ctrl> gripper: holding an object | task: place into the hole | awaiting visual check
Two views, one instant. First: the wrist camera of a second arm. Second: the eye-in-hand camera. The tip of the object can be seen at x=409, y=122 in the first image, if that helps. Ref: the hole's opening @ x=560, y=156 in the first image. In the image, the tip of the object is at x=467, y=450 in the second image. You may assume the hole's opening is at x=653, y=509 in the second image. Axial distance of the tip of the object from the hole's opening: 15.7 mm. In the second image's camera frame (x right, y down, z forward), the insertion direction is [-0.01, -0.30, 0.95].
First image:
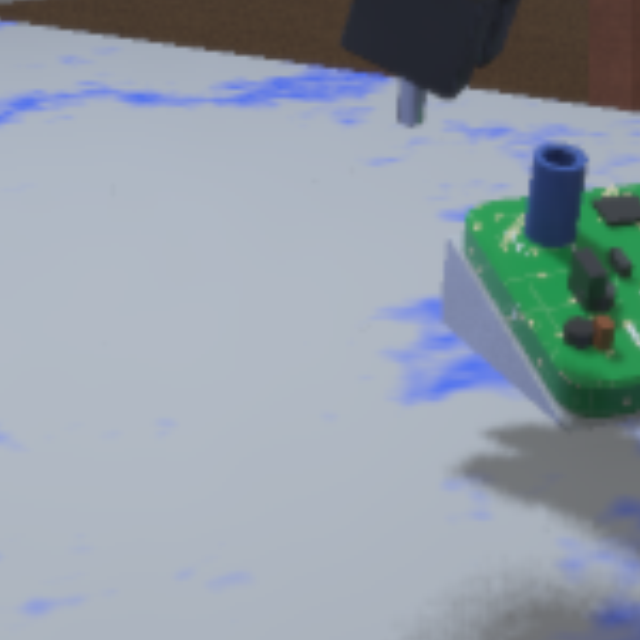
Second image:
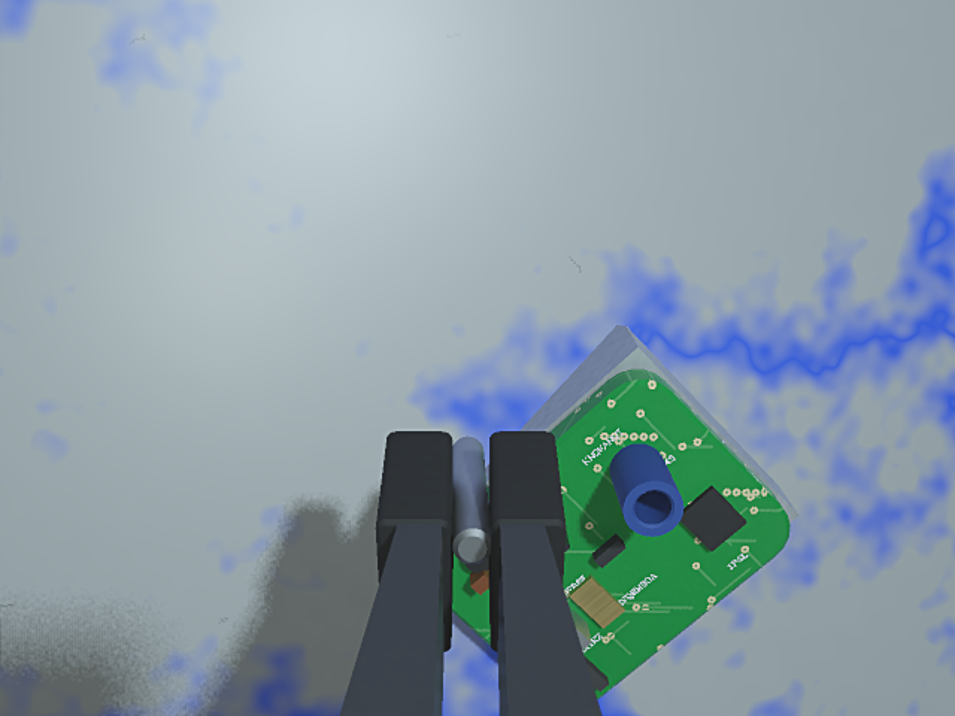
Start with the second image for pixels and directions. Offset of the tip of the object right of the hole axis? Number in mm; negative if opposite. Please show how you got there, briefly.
Tip at x=467, y=450, hole at x=653, y=509
Gap along the axis ≈ 15.7 mm
Pushed straight in, it lands at x=466, y=411
Its miss has a component of 159.2 px left
Scale that way ≈ 6.41 px/mm
Offset = 159.2 / 6.41 = 24.8 mm
So: -24.8
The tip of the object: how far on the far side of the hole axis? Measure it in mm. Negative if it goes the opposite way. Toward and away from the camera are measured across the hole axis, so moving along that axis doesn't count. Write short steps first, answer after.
The second image: tip at x=467, y=450, hole at x=653, y=509
The first image: tip at x=409, y=122, hole at x=560, y=156
Let g be the gap along the axis, d the offset away from the second image's camera, and s the offset to the right in the second image
s ≈ -24.8 mm
In the second image it looks -16.7 mm out along the axis: 0.45 g + 0.88 d + 0.14 s = -16.7
In the first image it looks 2.1 mm out along the axis: 0.87 g - 0.03 d + 0.5 s = 2.1
Solving: g = 15.9 mm, d = -23.1 mm
So: -23.1
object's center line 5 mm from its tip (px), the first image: x=412, y=94
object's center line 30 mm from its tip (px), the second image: x=472, y=545
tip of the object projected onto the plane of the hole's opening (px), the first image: x=402, y=205
